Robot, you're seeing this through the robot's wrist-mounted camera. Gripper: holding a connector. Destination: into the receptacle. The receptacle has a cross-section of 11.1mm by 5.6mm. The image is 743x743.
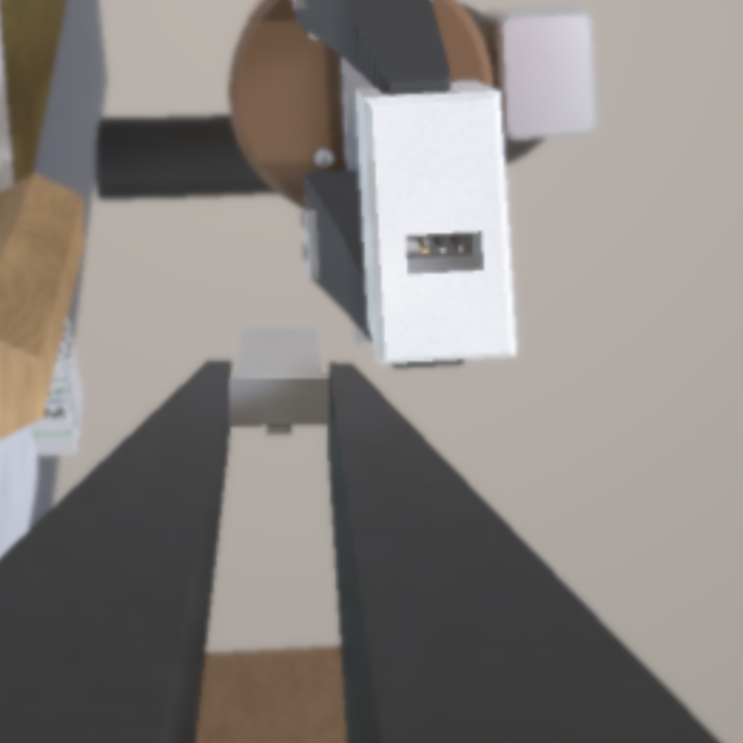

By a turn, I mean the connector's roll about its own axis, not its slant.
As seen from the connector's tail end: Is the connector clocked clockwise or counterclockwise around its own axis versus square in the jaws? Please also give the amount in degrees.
1 deg counterclockwise
